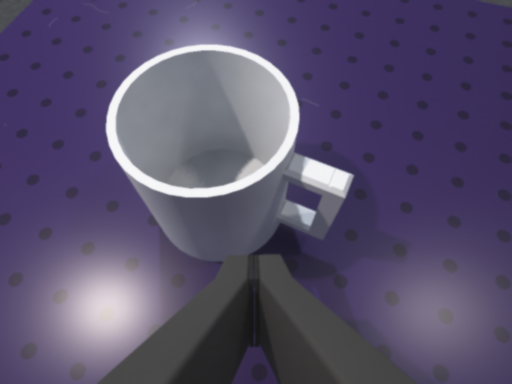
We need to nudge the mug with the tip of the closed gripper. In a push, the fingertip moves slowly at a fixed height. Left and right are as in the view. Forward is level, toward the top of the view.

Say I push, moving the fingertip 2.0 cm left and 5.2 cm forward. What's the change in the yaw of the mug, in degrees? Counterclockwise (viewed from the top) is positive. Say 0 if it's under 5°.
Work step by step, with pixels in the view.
The push goes from (253, 285) to (209, 164).
In the view, it goes mostly up.
The center of mass is at (225, 175). Projected to the push's height, it's at (219, 136).
The push's line passes left of the center of mass.
Pushing up, left of the center of mass, turns it clockwise.
Answer: -18
